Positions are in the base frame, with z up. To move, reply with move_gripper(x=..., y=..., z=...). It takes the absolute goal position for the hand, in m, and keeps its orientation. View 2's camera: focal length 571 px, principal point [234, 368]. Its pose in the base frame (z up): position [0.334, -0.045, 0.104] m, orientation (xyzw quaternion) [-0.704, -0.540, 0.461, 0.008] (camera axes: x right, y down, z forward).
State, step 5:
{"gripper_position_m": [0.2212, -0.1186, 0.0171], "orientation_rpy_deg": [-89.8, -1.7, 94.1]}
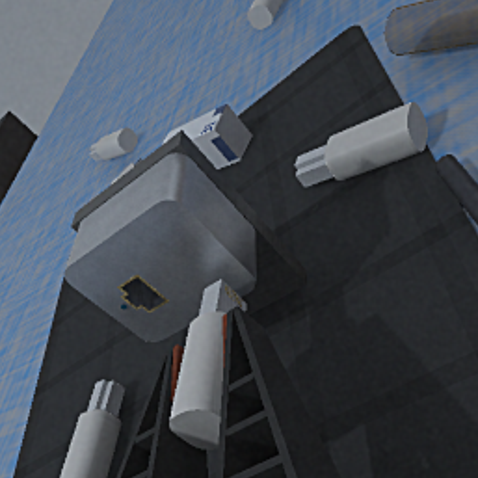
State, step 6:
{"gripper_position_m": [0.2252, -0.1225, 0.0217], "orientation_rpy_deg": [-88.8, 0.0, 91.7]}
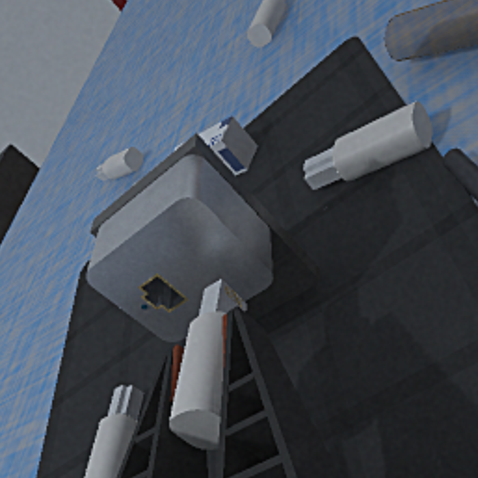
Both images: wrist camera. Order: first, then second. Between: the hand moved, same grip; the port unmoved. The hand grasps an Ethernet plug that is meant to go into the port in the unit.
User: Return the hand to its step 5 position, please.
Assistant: move_gripper(x=0.2212, y=-0.1186, z=0.0171)

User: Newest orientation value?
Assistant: [-88.8, 0.0, 91.7]
